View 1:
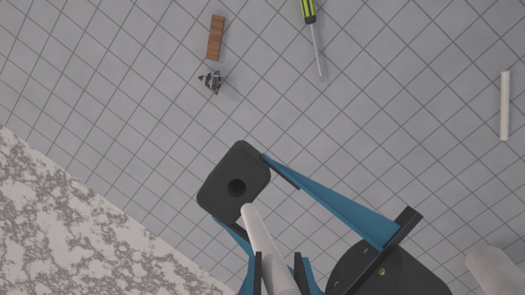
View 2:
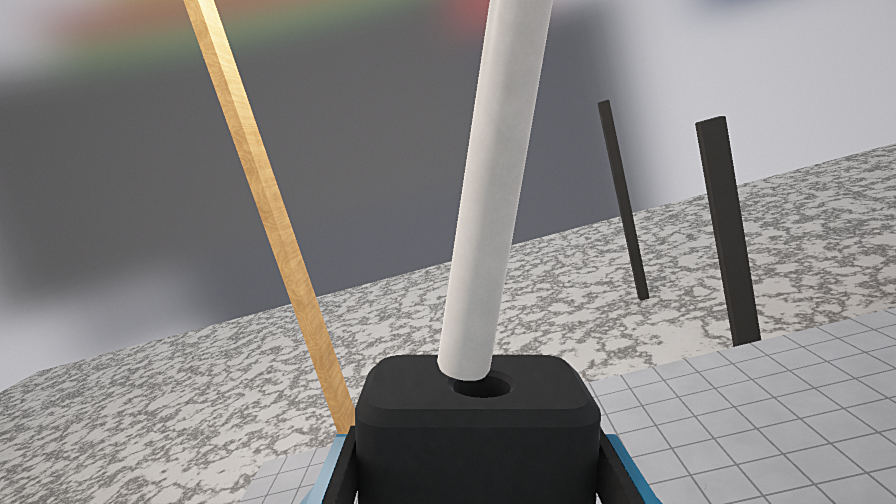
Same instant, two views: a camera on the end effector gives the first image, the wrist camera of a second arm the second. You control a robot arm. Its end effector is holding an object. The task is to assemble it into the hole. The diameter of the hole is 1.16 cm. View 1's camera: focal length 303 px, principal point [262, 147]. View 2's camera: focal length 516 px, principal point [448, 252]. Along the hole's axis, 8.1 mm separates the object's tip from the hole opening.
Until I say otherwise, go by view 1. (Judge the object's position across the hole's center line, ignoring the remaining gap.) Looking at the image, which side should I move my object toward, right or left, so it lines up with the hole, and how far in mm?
Left, 8.0 mm
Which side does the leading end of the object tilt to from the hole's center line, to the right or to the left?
left
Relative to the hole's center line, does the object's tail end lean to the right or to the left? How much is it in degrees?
right, 7°
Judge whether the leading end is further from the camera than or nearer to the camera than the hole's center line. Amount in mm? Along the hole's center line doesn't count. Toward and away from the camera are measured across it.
further, 10.4 mm
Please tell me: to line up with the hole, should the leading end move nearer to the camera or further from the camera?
nearer
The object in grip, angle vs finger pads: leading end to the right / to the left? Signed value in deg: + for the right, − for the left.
-9
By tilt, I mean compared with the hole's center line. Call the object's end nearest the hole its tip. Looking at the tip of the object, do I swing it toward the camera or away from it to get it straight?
Toward
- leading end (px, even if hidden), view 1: [248, 210]
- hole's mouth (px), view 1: [236, 188]
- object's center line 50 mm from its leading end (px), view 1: [261, 240]
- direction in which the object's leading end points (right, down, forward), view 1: [-0.16, -0.06, 0.99]
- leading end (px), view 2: [462, 369]
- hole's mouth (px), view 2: [481, 382]
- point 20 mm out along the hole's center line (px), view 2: [482, 285]
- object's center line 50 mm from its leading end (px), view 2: [510, 69]
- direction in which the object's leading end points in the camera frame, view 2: [-0.14, 0.97, 0.22]
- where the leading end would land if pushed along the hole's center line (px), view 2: [462, 412]
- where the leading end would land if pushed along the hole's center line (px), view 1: [248, 205]
